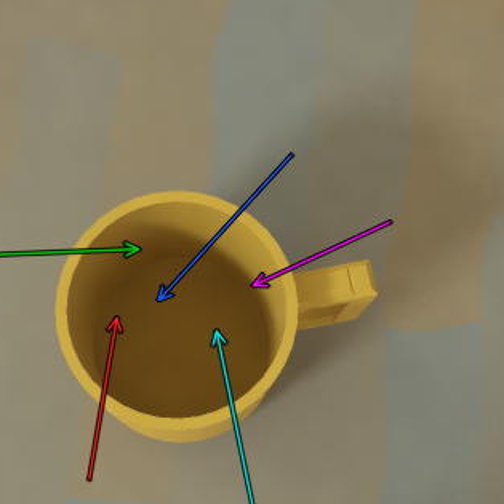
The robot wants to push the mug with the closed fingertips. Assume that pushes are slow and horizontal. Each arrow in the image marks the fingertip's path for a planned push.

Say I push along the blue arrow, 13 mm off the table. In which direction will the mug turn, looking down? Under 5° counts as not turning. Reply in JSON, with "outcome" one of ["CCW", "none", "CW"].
{"outcome": "CCW"}
